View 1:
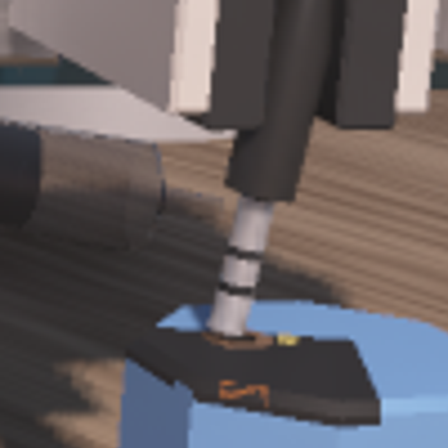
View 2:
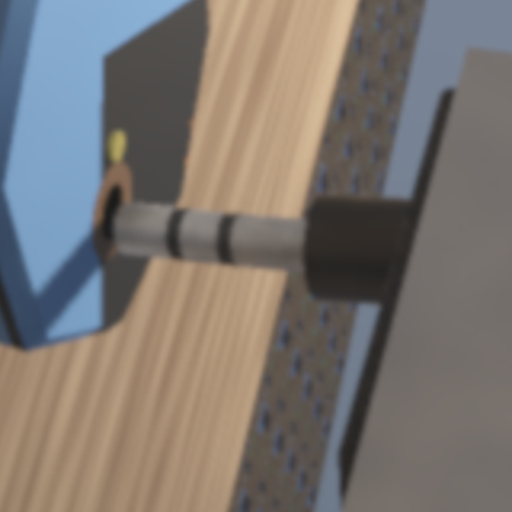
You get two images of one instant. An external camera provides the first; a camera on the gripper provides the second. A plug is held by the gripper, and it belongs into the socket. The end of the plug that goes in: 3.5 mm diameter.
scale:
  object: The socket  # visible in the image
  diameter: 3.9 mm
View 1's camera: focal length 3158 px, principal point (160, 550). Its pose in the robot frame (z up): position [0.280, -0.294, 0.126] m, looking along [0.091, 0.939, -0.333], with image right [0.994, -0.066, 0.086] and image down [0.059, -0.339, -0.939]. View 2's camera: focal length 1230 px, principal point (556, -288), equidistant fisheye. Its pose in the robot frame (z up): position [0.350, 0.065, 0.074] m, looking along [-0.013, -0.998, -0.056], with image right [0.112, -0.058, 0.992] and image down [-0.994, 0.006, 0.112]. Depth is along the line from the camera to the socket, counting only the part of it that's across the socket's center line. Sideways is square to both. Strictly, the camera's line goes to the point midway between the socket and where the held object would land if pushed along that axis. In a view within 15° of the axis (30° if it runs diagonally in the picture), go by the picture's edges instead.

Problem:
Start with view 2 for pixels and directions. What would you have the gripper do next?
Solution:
Swing the plug's back end 6 degrees toward the bottom of the picture and 7 degrees further from the camera, pivoting on its leading end. Shift the plug 1 mm toward the top of the picture and 1 mm nearer to the camera. Then push it straight in.
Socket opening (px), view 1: (237, 337)
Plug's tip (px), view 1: (225, 334)
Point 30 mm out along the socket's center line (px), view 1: (268, 25)
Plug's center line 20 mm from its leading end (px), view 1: (273, 130)
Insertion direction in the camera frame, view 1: [-0.09, 0.94, 0.33]
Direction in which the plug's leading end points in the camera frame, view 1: [-0.22, 0.94, 0.26]
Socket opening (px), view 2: (112, 211)
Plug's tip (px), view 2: (119, 227)
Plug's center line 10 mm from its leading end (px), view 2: (259, 241)
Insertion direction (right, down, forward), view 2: [-0.99, -0.11, 0.06]
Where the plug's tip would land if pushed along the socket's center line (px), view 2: (114, 226)
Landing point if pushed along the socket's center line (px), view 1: (224, 338)
